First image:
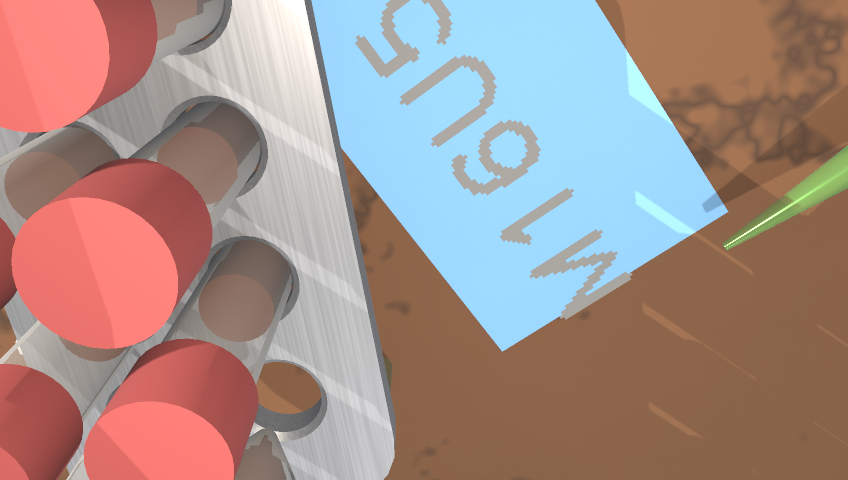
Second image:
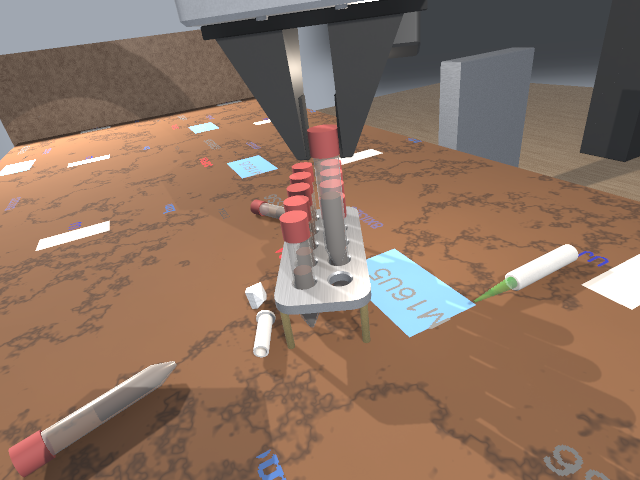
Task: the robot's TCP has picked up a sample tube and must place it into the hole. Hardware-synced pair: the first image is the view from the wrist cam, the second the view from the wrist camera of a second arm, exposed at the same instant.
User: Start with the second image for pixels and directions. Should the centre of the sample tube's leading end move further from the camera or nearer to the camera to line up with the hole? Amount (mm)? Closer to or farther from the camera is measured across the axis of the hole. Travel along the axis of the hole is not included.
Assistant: nearer, 0.3 mm
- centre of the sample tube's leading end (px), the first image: (266, 437)
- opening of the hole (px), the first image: (279, 401)
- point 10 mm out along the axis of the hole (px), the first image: (269, 435)
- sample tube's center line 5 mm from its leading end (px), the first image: (260, 456)
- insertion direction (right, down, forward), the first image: [0.01, -0.36, 0.93]
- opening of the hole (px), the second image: (340, 278)
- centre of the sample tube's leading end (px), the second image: (338, 264)
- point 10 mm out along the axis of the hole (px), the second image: (338, 265)
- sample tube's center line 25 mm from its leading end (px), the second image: (334, 229)
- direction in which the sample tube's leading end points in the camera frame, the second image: [0.12, 0.87, 0.49]
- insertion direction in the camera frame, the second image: [0.12, 0.87, 0.49]
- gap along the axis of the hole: 10.8 mm
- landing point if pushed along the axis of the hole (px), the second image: (339, 278)
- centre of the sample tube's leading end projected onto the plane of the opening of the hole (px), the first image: (278, 400)
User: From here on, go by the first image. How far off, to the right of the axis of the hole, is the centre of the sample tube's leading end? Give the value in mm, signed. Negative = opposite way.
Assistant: -0.3
